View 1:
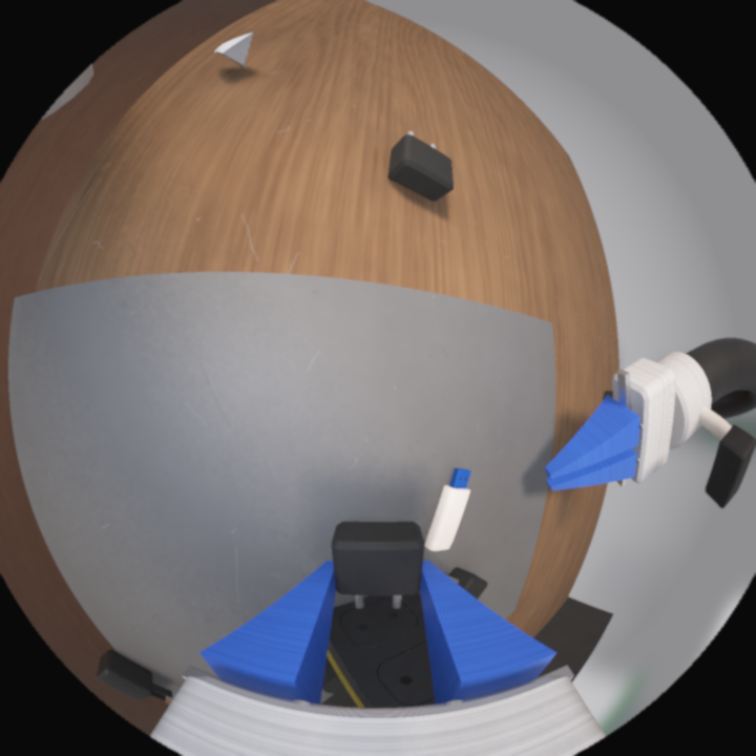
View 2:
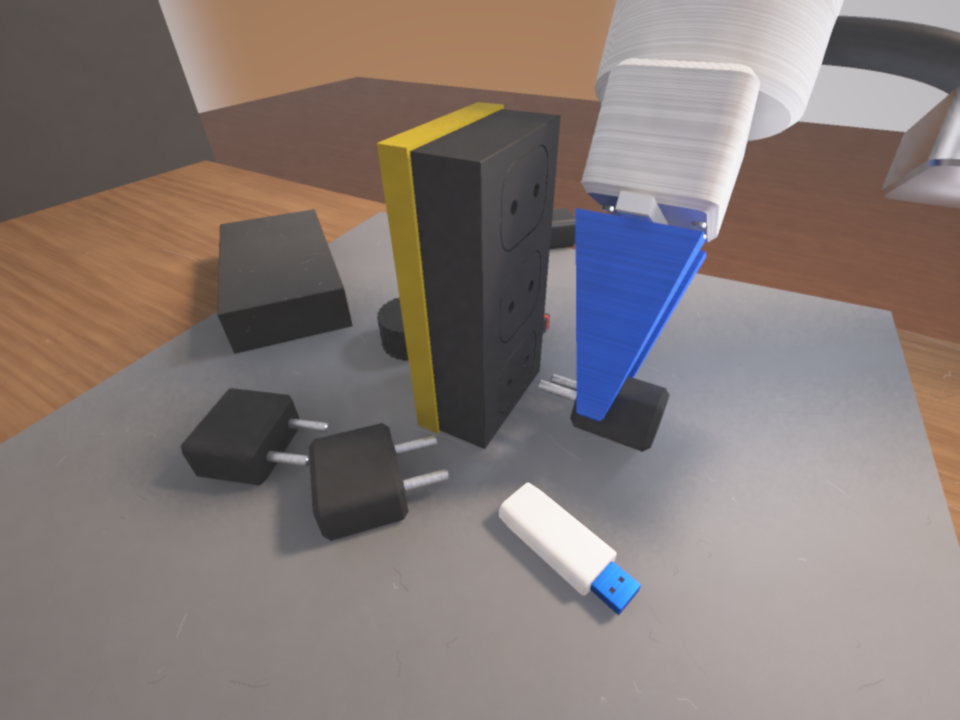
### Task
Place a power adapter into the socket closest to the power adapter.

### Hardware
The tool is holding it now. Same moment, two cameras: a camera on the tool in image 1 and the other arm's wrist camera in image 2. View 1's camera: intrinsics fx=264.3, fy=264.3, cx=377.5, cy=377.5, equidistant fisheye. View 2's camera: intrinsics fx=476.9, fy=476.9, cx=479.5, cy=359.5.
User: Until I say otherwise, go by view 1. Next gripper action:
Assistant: Roll the power adapter 29 deg counterclockwise, as seen from its back end. Then slide it straight in.
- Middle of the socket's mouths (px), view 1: [378, 621]
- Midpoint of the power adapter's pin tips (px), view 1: [378, 606]
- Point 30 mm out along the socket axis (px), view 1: [378, 587]
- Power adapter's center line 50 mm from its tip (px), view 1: [378, 534]
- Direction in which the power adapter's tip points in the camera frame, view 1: [0.00, 1.00, 0.00]
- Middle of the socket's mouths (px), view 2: [518, 371]
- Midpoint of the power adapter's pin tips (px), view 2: [545, 381]
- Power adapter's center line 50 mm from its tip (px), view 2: [656, 418]
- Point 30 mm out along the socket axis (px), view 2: [579, 392]
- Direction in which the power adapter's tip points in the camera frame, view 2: [-0.87, -0.30, 0.39]
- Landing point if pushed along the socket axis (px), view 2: [518, 371]
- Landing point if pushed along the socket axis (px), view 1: [378, 621]
